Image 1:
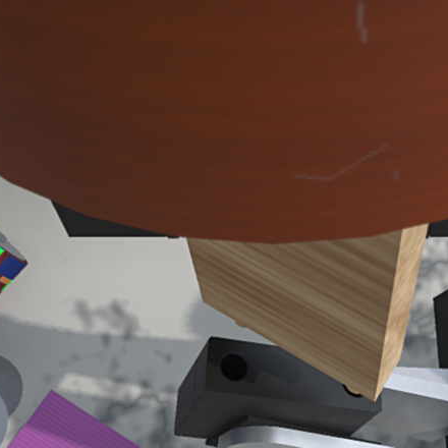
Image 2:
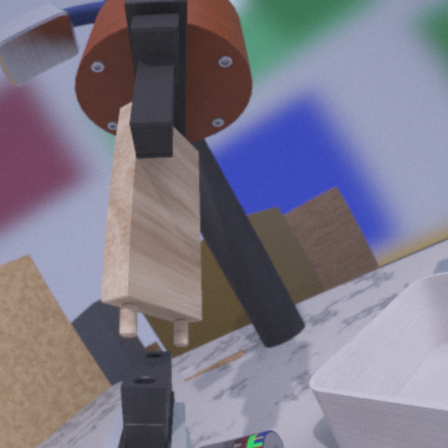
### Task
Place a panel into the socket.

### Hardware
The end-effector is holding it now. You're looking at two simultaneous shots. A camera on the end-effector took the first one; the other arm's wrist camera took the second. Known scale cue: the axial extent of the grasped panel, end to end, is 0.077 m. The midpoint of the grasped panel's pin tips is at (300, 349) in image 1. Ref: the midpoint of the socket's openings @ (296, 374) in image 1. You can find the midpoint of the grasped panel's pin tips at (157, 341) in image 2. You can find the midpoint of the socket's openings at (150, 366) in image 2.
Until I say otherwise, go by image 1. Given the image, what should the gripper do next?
Swing the panel's back end 20.2° right, pivoting on its tip. Roll it 31.6° counterclockwise, as seen from its back end. Move the panel 1.6 mm right and 2.1 mm down in the image. Then slide it straight in.

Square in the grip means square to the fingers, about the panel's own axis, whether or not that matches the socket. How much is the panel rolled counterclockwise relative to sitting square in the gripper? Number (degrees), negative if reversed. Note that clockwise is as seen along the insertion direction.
-31.6

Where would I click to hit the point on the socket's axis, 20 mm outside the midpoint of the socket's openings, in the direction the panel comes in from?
(334, 332)

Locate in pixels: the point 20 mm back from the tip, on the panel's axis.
(297, 302)

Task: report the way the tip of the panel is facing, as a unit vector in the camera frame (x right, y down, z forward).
[0.00, 0.55, 0.84]

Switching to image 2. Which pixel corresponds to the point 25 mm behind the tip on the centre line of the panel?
(158, 258)

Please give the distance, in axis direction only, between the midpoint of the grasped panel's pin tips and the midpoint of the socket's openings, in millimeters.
6.6

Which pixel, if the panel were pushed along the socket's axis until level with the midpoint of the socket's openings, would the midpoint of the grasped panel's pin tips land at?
(158, 364)

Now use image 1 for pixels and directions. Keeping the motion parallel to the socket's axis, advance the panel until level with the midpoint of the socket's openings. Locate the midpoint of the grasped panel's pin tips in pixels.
(289, 363)

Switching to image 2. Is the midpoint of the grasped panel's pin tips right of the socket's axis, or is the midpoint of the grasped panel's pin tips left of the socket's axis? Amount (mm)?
2.3 mm right

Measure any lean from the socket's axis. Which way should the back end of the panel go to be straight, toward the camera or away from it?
Toward the camera, by 20.2°.

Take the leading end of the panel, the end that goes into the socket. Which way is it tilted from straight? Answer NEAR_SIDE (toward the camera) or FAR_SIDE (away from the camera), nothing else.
NEAR_SIDE
